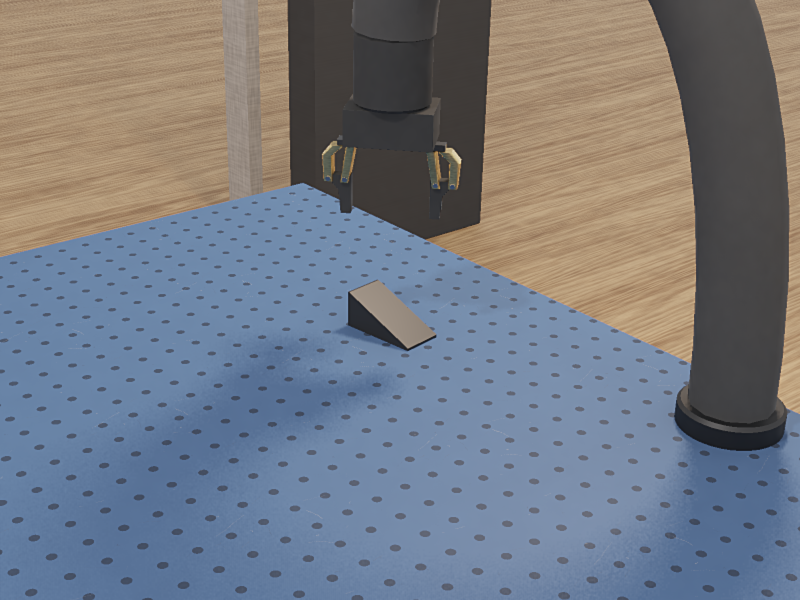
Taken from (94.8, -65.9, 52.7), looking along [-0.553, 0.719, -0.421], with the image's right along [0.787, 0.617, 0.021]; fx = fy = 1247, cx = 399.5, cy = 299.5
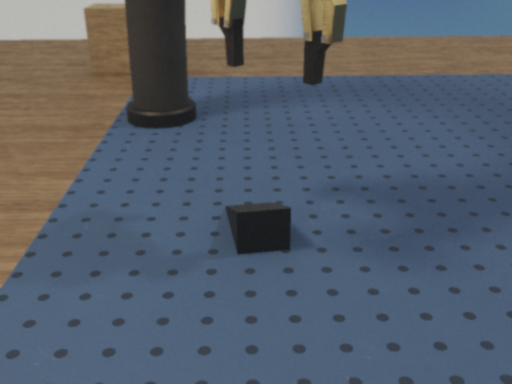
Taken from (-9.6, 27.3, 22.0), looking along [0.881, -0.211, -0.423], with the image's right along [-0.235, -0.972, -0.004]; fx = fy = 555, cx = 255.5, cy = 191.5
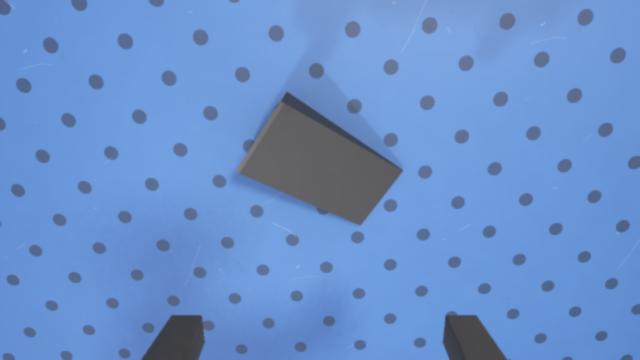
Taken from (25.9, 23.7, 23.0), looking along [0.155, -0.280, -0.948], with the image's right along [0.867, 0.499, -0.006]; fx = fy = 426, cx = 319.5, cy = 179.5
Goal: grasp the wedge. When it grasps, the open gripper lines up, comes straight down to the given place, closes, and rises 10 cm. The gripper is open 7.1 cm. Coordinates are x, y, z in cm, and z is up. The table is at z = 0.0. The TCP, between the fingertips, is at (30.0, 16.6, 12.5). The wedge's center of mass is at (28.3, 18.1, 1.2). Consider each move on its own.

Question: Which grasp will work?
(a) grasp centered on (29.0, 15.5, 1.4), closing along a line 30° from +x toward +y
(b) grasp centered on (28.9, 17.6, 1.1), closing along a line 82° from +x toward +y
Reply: (b)
